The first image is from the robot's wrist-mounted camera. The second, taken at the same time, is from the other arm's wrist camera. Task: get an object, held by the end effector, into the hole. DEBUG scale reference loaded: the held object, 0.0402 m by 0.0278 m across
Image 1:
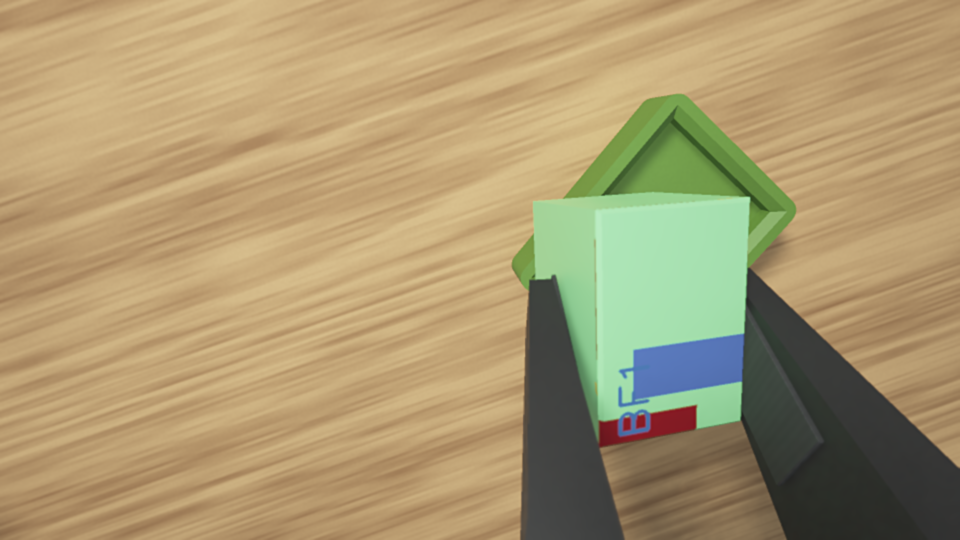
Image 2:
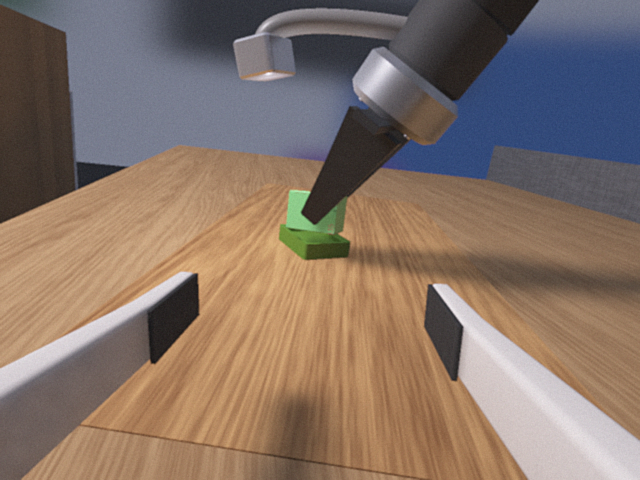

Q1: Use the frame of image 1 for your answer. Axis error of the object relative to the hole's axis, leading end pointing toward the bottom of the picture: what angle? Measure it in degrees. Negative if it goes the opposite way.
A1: 4
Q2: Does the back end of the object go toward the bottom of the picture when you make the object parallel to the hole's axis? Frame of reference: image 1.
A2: yes
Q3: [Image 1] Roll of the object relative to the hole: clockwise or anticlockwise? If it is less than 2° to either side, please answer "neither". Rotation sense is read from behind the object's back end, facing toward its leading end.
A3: anticlockwise
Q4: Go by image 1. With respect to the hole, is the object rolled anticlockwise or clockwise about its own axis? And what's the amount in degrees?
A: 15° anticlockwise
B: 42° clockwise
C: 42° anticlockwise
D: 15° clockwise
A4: C
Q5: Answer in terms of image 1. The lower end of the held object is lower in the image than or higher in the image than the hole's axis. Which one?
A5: lower
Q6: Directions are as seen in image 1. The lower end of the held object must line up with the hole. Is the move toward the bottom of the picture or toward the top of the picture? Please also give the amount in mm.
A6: up, 7.6 mm
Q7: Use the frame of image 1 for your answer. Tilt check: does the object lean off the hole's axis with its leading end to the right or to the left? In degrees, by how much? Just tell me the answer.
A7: left, 8°
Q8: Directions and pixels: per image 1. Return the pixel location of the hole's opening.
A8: (659, 244)
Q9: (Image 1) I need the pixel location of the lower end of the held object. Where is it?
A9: (594, 287)
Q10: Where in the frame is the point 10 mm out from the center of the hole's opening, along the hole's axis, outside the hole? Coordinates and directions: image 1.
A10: (680, 254)
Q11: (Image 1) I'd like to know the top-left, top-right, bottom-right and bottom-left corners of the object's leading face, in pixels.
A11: (534, 204), (648, 195), (647, 361), (541, 378)
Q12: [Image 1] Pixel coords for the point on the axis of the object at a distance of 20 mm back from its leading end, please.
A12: (643, 310)
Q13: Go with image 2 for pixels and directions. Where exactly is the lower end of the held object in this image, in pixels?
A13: (315, 230)
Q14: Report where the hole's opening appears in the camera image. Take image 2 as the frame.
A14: (314, 232)
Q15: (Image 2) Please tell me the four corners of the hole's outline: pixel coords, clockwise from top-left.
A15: (285, 225), (318, 224), (344, 240), (308, 242)
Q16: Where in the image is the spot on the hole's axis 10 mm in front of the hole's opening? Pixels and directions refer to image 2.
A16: (315, 221)
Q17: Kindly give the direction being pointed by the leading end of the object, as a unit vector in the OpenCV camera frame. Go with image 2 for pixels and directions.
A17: [-0.11, 0.98, 0.14]
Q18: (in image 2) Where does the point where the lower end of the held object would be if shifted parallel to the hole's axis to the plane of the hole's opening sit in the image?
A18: (313, 239)
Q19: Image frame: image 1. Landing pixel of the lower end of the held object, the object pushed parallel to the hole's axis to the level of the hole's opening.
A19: (583, 277)
